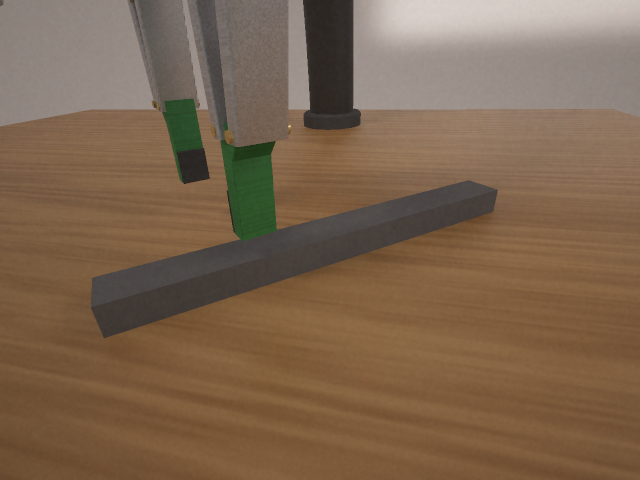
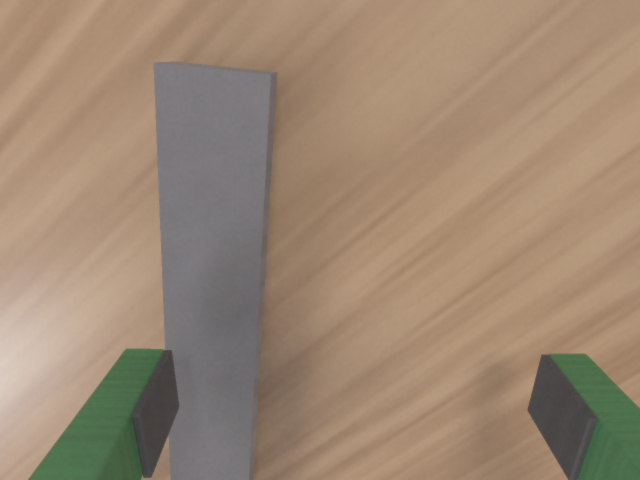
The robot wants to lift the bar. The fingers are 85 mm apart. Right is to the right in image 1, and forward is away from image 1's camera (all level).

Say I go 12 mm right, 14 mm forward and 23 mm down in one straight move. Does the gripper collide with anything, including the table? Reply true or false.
true
